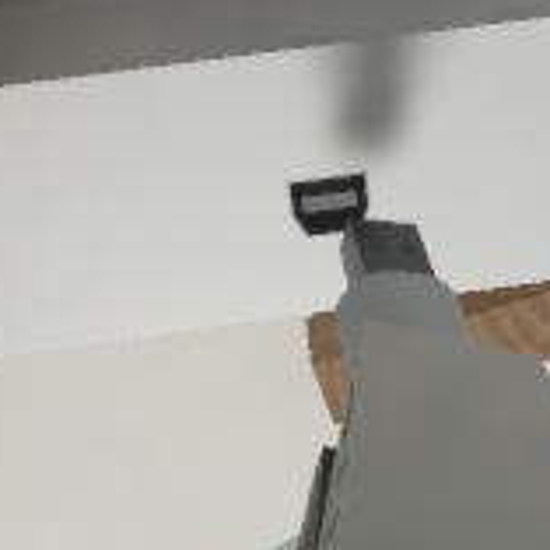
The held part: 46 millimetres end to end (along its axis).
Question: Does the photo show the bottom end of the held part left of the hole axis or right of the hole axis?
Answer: right

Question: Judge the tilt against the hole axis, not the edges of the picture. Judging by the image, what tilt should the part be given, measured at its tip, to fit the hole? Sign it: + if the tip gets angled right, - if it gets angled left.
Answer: 5°

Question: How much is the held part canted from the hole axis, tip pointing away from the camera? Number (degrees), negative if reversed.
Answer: 3

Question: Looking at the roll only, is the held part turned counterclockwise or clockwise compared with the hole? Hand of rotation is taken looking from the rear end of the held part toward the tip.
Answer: clockwise

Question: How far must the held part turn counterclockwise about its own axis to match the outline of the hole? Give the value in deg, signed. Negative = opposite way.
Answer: 19
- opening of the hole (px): [330, 205]
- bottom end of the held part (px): [374, 245]
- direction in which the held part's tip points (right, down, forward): [-0.21, -0.61, 0.76]
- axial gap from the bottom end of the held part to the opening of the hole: 8 mm
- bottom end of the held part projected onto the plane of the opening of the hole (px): [366, 200]
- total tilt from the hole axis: 5 deg
